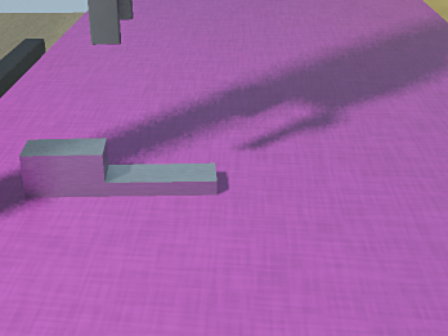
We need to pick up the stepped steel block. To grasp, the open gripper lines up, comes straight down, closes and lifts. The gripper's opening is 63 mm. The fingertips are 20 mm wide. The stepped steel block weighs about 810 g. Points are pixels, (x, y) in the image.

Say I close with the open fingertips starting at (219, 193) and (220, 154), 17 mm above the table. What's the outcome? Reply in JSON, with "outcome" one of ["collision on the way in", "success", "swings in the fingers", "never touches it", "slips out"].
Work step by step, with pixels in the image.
Way in: clear.
Between the pads: nothing. They close 4 mm short of it.
Answer: {"outcome": "never touches it"}
